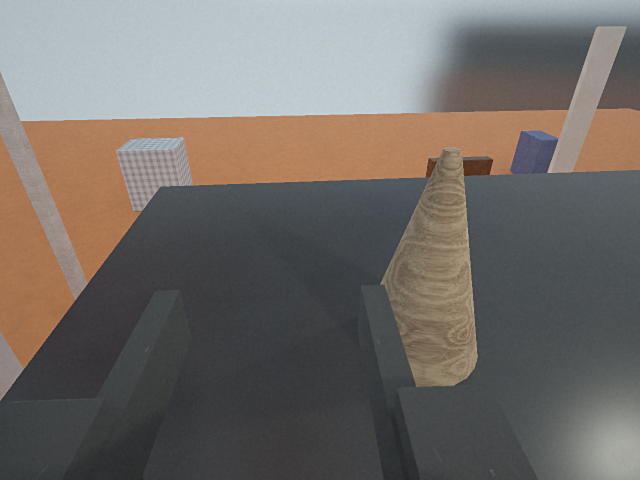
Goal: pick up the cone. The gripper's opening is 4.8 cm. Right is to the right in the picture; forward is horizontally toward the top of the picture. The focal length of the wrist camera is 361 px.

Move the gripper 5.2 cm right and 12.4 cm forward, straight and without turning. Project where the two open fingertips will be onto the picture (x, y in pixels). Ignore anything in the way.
(345, 163) and (427, 162)

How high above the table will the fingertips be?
9.8 cm

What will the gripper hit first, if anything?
The cone

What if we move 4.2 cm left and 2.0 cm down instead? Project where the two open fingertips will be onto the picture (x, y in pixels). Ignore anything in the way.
(65, 359) and (222, 354)

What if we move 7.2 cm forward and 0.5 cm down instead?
(239, 211) and (343, 209)

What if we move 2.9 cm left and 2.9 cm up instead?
(43, 219) and (245, 215)

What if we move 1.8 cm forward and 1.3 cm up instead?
(198, 237) and (355, 234)

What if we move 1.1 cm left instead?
(148, 310) and (319, 305)

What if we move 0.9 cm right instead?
(220, 310) and (390, 305)

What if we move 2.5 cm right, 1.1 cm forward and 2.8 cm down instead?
(286, 351) and (423, 347)

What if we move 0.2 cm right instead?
(194, 310) and (365, 305)
